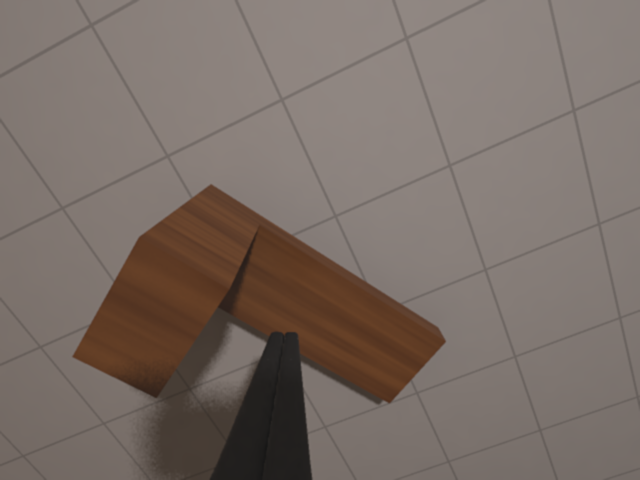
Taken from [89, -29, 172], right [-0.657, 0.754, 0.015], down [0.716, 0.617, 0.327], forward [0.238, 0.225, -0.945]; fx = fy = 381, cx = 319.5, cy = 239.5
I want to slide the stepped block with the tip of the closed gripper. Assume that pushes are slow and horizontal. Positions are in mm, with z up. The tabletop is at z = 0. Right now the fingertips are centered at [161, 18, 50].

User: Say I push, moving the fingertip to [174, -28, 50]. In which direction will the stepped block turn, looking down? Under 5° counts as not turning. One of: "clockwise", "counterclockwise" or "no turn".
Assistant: no turn

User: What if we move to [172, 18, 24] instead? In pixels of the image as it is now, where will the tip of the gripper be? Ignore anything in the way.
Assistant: [273, 330]

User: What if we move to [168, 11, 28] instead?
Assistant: [264, 319]

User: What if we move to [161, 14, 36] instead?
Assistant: [278, 321]

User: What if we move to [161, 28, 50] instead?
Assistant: [303, 362]

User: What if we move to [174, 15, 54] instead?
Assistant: [253, 372]

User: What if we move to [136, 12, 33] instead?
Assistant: [315, 272]

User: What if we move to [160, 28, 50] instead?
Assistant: [306, 361]
